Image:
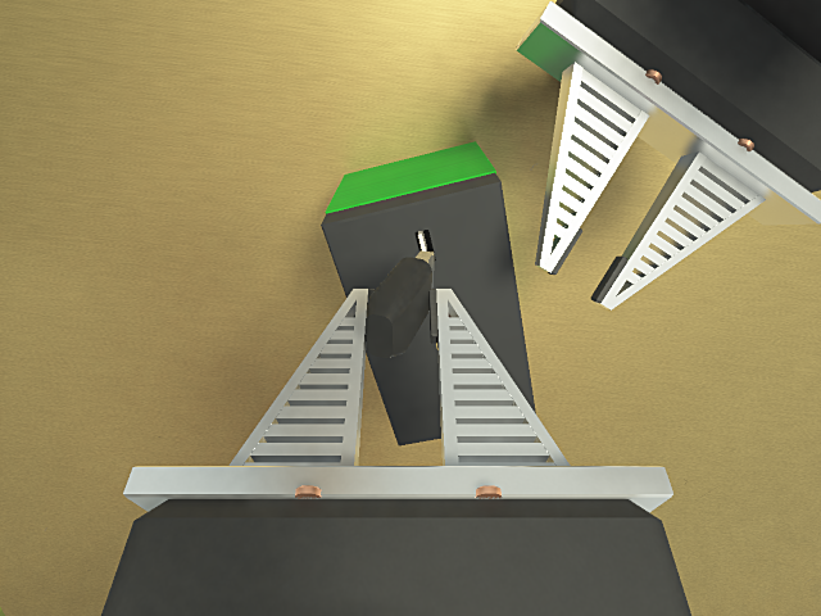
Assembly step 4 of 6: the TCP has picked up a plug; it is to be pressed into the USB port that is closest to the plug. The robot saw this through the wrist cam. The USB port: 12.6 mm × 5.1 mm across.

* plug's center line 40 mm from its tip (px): (379, 336)
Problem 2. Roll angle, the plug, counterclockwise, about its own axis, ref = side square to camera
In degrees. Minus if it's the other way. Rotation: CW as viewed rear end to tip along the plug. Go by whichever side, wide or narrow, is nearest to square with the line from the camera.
31
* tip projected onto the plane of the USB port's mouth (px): (425, 241)
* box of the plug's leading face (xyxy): [420, 250, 434, 287]
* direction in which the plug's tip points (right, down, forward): [0.32, -0.47, 0.82]
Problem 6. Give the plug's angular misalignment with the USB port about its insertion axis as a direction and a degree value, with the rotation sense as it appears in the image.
clockwise 14 deg
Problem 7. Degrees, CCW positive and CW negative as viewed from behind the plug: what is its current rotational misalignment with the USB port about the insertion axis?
-14°
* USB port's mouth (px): (425, 247)
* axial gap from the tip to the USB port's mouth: 24.2 mm
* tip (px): (427, 269)
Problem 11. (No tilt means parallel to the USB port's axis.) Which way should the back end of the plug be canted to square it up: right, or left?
It should be canted right.
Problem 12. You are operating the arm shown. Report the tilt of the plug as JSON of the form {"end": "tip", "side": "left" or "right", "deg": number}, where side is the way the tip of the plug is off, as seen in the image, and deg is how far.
{"end": "tip", "side": "right", "deg": 18}
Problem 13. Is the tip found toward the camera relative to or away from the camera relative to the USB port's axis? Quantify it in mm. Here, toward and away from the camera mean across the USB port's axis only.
toward, 2.3 mm
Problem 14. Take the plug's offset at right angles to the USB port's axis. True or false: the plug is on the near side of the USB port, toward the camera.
True
